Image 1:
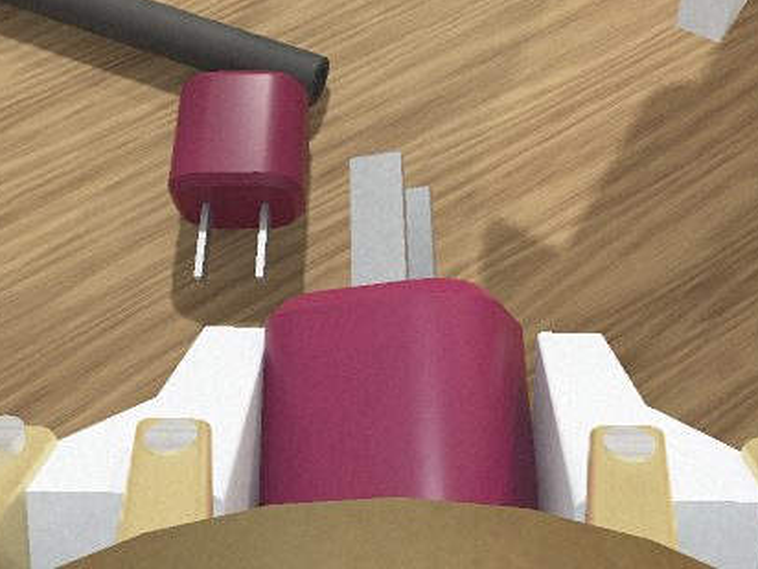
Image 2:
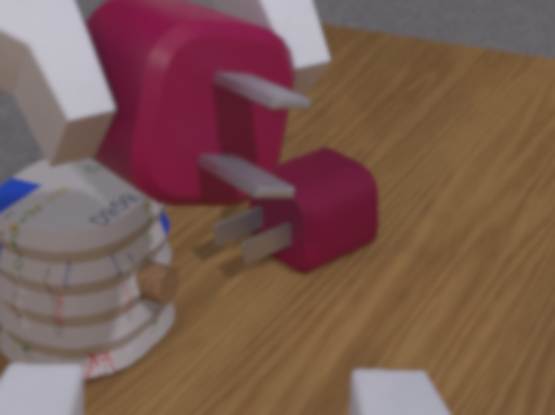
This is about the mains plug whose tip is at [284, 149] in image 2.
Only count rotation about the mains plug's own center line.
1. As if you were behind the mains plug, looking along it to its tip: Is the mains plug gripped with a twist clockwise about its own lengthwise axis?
no
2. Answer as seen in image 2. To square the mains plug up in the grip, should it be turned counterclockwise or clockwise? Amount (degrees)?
counterclockwise, 17 degrees
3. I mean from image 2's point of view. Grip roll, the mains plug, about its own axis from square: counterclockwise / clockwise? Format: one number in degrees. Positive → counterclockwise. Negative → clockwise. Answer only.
-17
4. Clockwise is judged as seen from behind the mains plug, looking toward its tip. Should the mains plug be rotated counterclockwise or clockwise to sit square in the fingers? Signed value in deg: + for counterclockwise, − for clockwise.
-17
